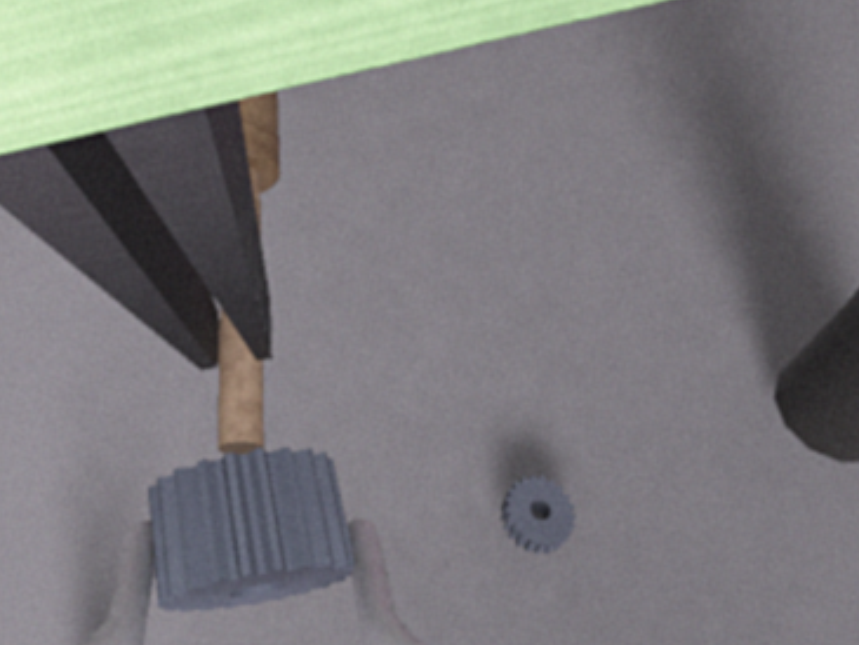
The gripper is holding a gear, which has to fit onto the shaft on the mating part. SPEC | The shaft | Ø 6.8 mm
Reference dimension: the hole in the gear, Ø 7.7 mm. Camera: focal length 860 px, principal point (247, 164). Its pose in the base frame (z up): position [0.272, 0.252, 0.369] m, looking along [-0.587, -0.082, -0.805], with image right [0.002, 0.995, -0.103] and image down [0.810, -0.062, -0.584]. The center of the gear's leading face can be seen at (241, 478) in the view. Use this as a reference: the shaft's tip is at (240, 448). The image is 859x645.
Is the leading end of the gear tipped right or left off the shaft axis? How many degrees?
9° left

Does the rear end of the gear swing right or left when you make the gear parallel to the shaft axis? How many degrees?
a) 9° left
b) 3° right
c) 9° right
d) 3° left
a

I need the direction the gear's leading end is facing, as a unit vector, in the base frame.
[-0.99, -0.15, 0.04]

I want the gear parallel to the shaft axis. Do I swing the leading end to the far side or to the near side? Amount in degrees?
0°

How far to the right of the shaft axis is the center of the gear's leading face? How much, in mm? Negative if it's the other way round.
0.1

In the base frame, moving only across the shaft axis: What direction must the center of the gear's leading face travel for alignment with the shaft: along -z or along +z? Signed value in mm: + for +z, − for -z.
-2.0

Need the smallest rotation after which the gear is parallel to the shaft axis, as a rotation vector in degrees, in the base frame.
[0, -1, -9]

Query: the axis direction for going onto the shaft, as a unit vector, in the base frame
[-1.00, 0.00, 0.02]

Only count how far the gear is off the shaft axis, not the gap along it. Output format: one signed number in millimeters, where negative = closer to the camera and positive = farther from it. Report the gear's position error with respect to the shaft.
-2.0

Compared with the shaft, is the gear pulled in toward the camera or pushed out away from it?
Pulled in

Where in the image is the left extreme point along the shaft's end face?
(217, 448)

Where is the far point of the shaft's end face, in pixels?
(240, 455)

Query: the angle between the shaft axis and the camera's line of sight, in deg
73

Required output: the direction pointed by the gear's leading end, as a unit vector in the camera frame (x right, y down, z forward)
[-0.16, -0.81, 0.56]

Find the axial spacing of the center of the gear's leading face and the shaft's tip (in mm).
4.7

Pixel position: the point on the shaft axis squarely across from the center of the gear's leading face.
(240, 482)

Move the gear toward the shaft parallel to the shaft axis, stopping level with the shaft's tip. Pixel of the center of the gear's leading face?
(241, 444)
